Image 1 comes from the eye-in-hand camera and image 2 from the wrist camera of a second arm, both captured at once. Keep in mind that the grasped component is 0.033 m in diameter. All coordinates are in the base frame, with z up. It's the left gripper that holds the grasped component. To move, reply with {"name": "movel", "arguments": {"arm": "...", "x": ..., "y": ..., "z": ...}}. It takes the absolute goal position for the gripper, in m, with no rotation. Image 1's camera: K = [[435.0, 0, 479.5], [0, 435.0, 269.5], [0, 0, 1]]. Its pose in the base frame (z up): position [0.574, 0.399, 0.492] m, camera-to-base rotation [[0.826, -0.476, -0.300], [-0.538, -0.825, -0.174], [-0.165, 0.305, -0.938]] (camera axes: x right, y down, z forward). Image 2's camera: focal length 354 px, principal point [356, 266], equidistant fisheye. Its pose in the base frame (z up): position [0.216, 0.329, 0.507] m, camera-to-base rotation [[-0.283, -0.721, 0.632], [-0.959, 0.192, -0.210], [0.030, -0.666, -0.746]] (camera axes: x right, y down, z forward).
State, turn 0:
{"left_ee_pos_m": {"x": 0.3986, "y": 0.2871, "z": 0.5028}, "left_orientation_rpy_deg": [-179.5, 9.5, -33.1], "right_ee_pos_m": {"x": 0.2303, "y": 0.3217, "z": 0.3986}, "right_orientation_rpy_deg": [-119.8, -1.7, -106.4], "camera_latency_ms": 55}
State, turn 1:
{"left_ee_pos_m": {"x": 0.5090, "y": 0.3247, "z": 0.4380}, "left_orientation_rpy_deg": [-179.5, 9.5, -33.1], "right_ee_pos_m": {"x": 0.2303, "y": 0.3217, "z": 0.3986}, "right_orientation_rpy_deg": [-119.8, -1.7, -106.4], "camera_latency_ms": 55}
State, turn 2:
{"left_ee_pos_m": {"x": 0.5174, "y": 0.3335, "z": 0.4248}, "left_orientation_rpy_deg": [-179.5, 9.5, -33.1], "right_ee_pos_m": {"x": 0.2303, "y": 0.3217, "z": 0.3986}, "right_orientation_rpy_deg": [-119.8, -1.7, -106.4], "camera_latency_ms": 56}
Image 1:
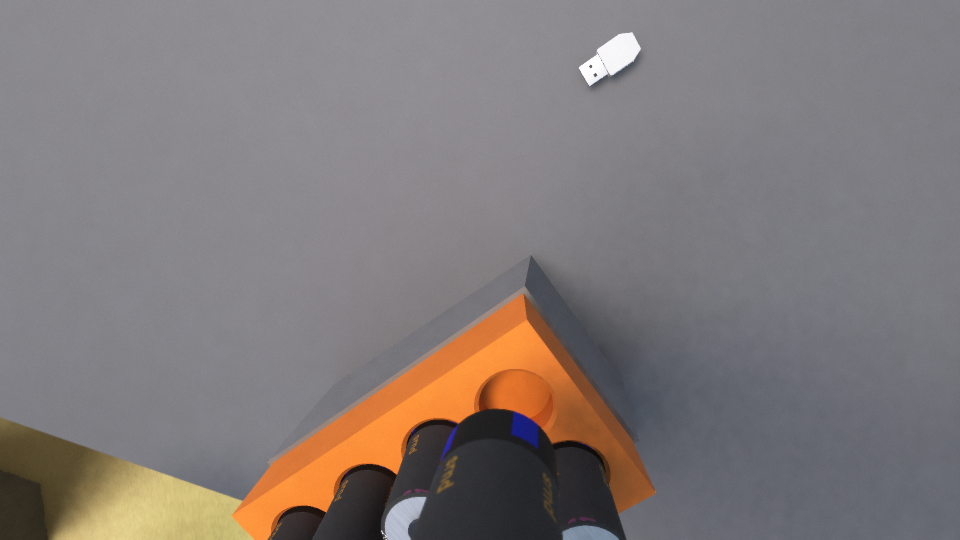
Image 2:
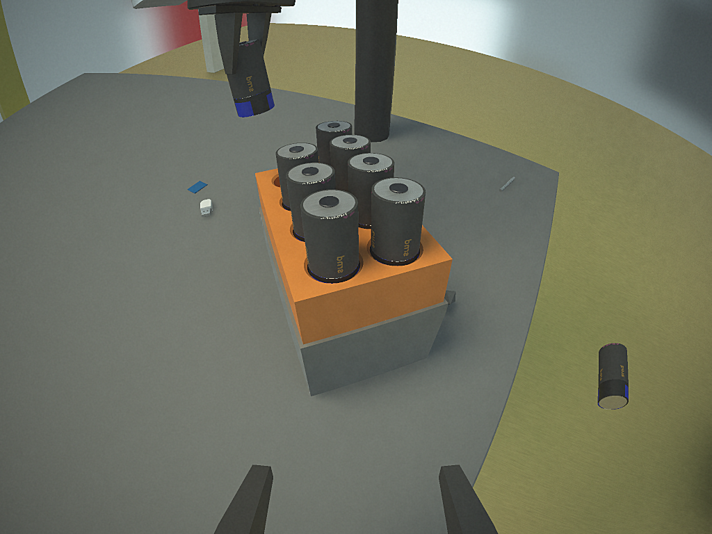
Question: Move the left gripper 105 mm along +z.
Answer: {"name": "movel", "arguments": {"arm": "left", "x": 0.5174, "y": 0.3335, "z": 0.5298}}
